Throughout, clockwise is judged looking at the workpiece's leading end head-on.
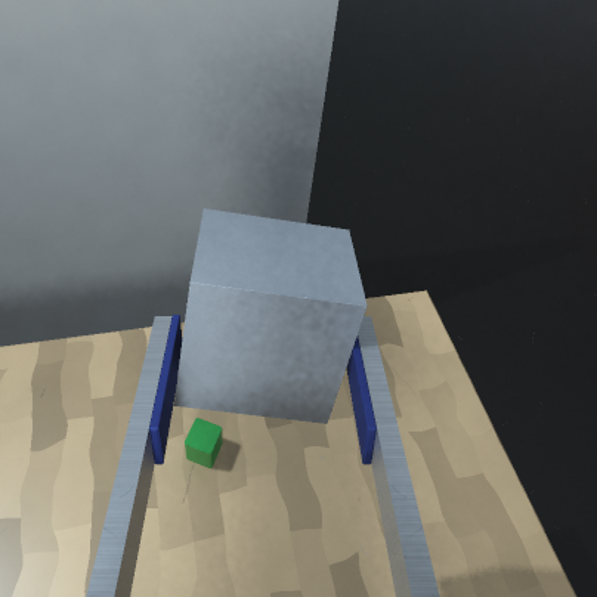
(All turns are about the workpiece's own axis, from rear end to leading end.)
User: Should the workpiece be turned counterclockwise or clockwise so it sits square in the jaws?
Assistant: Clockwise

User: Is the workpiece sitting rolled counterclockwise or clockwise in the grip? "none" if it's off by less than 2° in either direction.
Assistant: Counterclockwise
